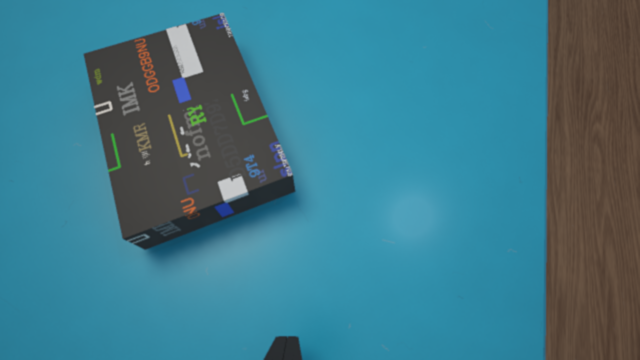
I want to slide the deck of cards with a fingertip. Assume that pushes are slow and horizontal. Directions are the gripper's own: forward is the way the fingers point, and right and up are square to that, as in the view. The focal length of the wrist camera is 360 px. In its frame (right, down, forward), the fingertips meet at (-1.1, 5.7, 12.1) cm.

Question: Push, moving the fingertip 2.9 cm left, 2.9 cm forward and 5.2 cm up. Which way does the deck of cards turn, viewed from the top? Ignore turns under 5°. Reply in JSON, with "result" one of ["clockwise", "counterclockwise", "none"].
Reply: {"result": "none"}

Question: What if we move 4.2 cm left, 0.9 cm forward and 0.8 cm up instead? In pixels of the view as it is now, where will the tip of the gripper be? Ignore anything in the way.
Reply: (171, 313)

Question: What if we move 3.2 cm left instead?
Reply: (191, 350)
